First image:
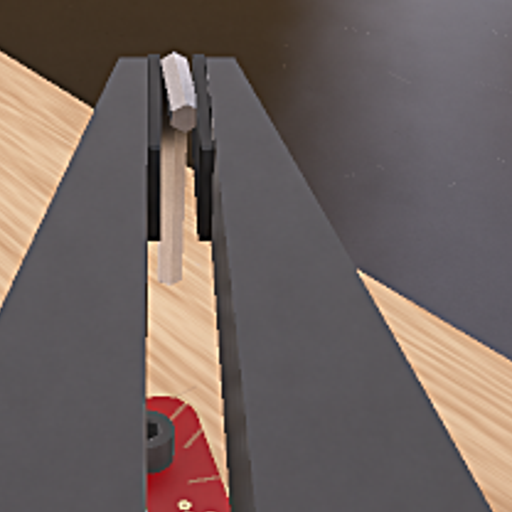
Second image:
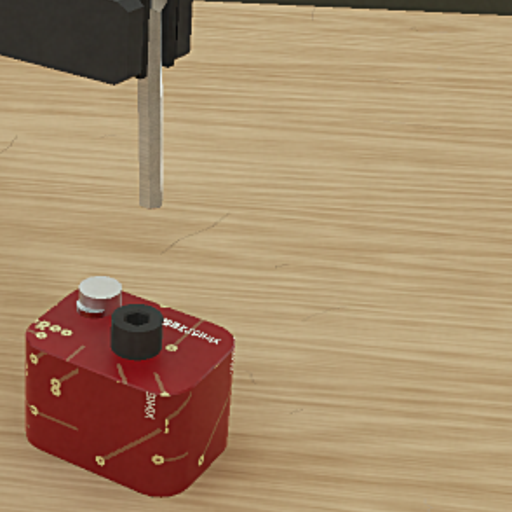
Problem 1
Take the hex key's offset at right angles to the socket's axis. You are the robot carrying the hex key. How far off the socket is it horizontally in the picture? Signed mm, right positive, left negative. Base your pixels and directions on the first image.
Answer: +3 mm

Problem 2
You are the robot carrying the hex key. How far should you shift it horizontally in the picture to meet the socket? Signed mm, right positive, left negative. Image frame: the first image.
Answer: -3 mm

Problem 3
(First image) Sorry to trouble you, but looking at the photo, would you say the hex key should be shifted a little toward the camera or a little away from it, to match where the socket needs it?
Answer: toward

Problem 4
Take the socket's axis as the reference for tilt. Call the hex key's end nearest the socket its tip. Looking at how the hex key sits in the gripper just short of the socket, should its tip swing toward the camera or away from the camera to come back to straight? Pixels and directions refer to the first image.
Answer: Its tip should swing 3° toward the camera.
